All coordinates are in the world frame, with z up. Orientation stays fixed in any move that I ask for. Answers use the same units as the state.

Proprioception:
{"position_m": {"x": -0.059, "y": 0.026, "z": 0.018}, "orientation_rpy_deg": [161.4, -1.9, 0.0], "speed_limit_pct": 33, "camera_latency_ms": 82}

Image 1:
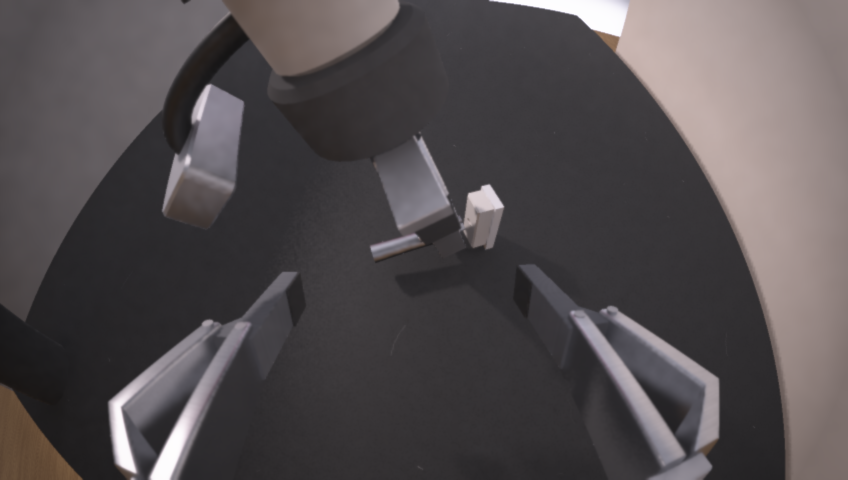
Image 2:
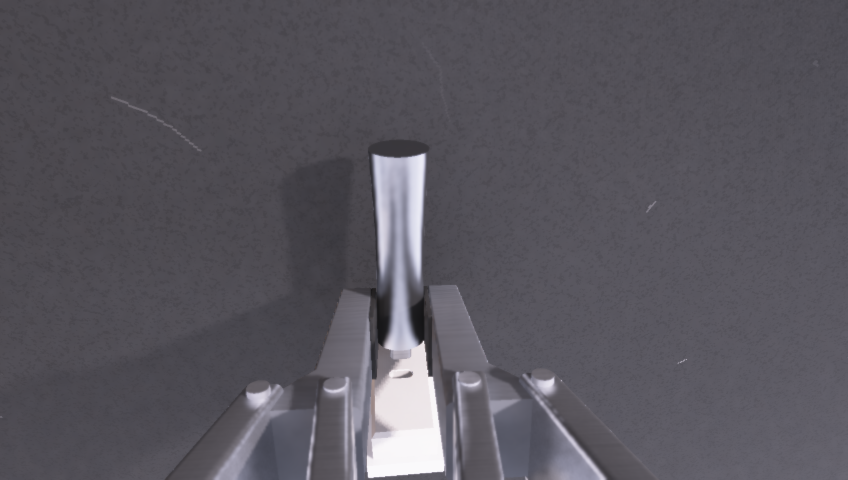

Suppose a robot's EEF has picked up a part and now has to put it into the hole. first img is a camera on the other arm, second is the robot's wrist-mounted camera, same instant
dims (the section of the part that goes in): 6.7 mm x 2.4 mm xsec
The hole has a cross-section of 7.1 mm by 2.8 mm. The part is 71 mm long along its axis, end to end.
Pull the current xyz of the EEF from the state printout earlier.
{"x": -0.059, "y": 0.026, "z": 0.018}
